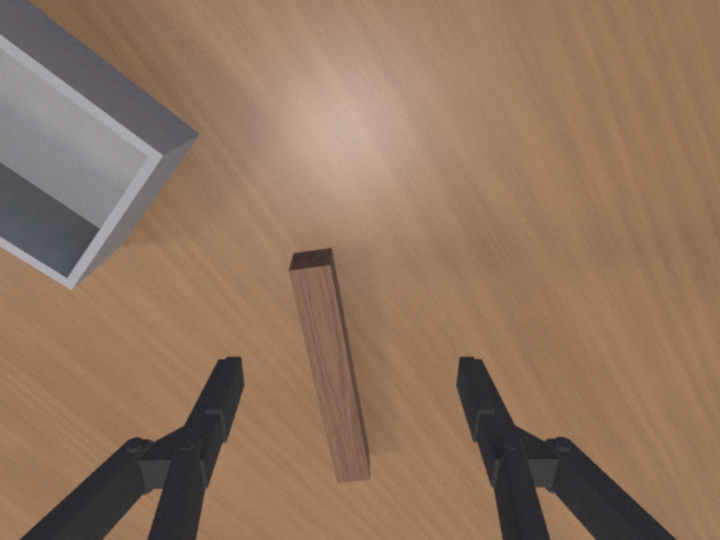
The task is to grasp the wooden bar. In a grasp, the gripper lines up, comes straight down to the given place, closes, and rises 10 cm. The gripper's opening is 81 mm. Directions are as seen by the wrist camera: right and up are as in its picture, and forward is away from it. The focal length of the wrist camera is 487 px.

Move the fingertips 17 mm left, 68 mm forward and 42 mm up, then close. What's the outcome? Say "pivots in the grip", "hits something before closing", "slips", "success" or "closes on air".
success
